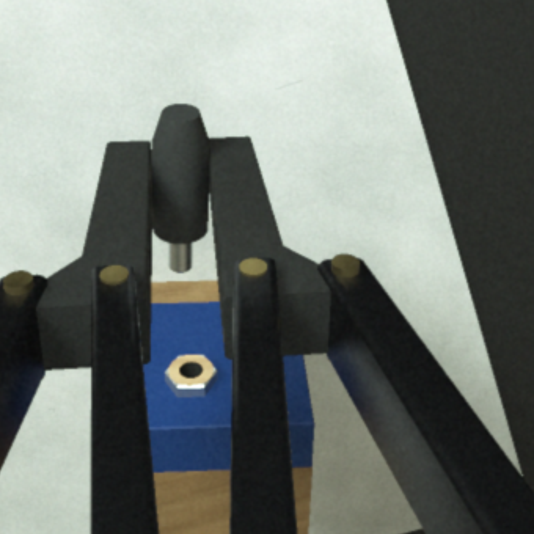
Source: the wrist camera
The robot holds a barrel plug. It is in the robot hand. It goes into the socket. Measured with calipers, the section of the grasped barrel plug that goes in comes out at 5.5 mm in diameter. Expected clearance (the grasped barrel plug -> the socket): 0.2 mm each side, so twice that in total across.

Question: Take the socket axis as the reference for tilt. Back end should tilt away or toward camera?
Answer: away
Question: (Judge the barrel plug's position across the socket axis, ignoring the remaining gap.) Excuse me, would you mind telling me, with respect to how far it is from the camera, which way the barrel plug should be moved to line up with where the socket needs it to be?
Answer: Farther from the camera
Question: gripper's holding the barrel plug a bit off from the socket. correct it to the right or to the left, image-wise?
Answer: to the right
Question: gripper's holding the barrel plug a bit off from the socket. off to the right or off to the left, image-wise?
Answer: to the left
